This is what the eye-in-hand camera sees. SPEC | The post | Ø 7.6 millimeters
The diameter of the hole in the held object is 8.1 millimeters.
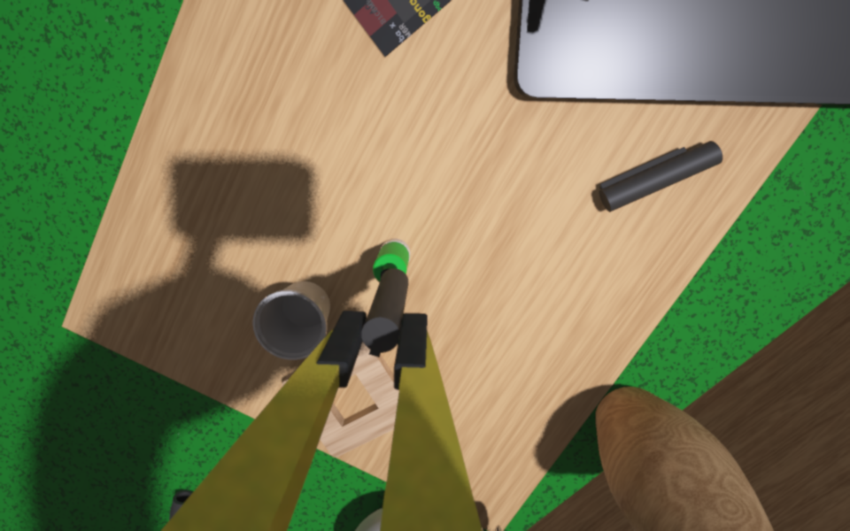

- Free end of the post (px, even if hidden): [386, 280]
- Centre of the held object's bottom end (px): [394, 281]
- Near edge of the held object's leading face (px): [398, 268]
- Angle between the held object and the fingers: 0 deg
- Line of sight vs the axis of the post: 19 deg
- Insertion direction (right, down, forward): [0.02, -0.26, 0.97]
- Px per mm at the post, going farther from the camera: 2.2
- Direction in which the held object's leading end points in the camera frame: [0.02, -0.26, 0.97]
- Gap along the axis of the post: 0.1 mm
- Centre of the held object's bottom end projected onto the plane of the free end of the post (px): [394, 281]
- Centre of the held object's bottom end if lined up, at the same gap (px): [386, 280]
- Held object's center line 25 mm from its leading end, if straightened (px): [389, 302]
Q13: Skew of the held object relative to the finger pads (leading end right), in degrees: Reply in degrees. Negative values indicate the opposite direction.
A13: 0
